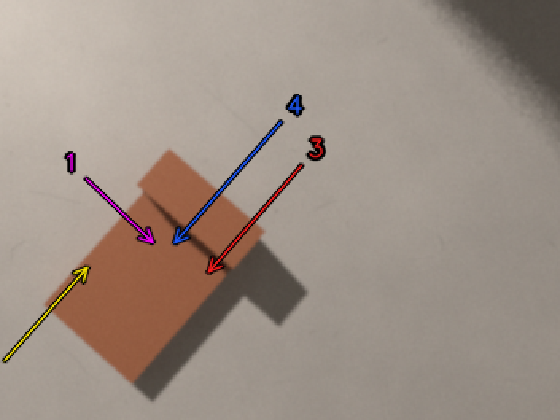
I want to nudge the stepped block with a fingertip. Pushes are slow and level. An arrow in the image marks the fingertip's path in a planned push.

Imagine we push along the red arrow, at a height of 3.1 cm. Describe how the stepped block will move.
It slides, and turns clockwise by about 20° (seen from above).
